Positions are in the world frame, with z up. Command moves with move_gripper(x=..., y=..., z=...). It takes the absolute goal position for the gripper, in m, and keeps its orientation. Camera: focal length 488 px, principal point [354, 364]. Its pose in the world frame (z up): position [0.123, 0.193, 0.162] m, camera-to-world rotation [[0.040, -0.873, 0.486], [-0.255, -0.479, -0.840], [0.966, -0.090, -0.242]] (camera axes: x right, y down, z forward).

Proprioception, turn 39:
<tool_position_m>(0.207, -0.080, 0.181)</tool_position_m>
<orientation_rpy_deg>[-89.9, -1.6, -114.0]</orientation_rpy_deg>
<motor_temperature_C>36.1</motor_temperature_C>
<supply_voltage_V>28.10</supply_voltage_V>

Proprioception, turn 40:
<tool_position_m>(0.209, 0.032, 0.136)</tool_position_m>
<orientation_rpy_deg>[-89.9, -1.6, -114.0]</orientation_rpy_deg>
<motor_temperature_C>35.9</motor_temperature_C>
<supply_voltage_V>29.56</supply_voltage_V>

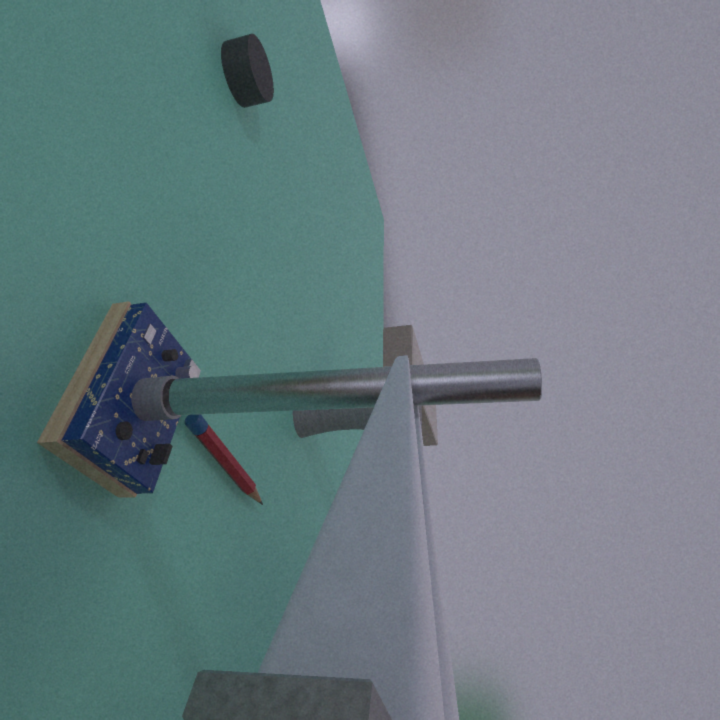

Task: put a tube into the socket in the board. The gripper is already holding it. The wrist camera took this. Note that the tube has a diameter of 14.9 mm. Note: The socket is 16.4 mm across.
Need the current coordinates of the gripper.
(0.209, 0.032, 0.136)
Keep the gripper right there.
move_gripper(x=0.209, y=0.032, z=0.136)
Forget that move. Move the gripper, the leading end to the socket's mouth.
move_gripper(x=0.215, y=0.021, z=0.125)
